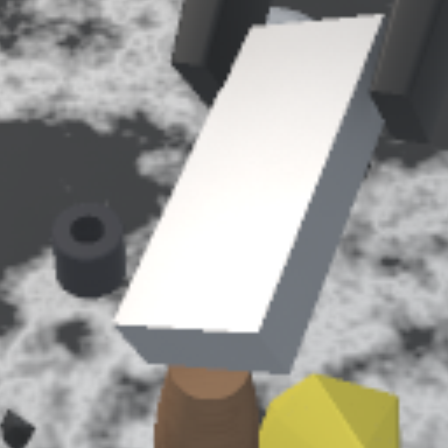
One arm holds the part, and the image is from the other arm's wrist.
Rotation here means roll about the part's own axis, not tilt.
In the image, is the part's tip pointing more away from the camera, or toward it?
toward
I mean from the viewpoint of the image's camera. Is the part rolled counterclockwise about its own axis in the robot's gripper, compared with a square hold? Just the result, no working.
yes
